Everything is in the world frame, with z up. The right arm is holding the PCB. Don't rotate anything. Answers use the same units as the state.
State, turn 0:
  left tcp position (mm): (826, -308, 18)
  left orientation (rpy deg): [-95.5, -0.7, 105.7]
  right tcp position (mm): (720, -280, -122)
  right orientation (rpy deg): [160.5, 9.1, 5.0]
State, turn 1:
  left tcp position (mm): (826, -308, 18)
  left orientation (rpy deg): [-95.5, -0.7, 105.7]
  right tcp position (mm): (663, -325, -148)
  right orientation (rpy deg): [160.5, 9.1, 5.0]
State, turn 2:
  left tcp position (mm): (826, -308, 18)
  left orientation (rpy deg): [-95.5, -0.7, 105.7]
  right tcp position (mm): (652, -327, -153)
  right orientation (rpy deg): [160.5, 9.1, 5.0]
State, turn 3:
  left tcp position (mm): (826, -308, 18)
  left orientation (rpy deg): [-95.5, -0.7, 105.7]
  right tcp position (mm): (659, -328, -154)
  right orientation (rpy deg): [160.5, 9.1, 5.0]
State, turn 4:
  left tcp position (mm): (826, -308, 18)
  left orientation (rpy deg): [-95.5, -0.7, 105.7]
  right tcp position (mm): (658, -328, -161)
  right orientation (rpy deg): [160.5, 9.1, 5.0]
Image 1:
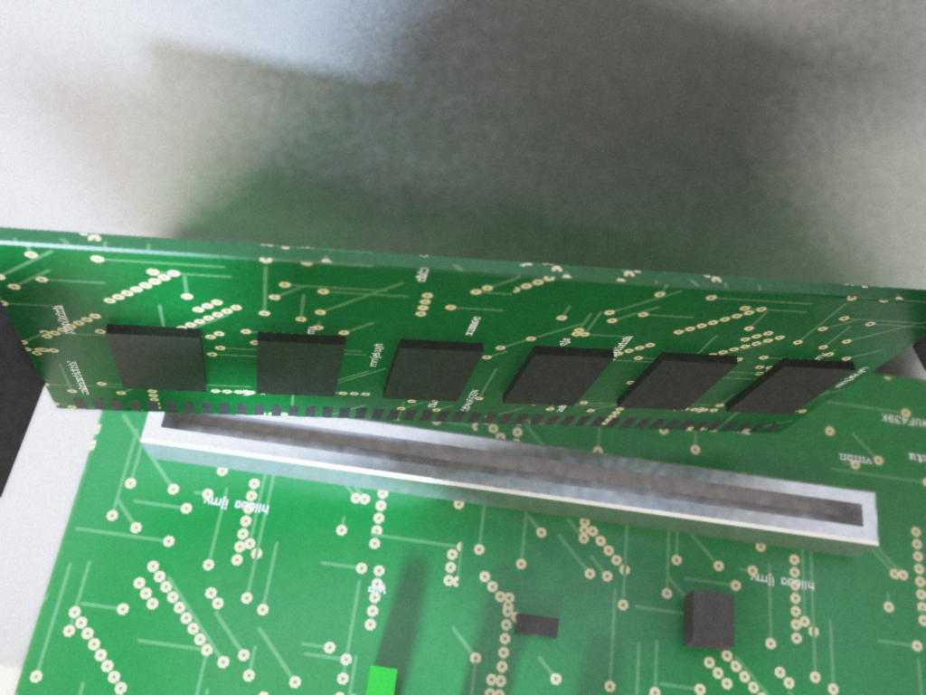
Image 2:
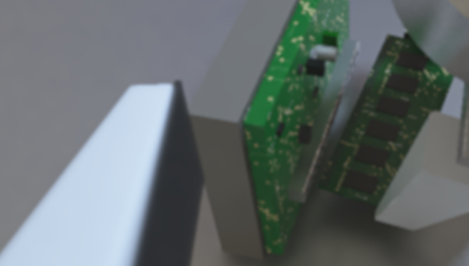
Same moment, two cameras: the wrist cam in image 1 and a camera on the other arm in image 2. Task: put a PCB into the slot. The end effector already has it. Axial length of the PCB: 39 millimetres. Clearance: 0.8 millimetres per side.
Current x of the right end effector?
658 mm
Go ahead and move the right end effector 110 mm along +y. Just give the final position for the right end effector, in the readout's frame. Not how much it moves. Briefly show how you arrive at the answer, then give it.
Now at (658, -328, -161)
Move by (0, 110, 0)
x: 658 + 0 = 658
y: -328 + 110 = -218
z: -161 + 0 = -161
=> (658, -218, -161)
